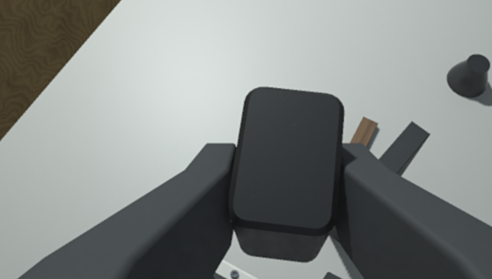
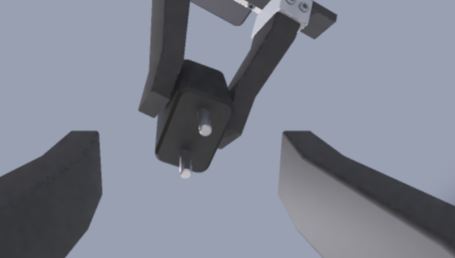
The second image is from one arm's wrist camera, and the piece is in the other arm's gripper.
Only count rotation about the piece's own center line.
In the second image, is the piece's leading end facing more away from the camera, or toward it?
Toward
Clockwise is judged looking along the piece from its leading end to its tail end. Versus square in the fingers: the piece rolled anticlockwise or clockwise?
Anticlockwise
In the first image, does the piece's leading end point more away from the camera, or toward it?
Away
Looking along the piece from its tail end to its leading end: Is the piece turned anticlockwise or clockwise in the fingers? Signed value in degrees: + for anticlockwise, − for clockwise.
-7
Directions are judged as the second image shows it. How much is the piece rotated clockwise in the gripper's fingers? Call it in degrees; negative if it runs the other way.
-7
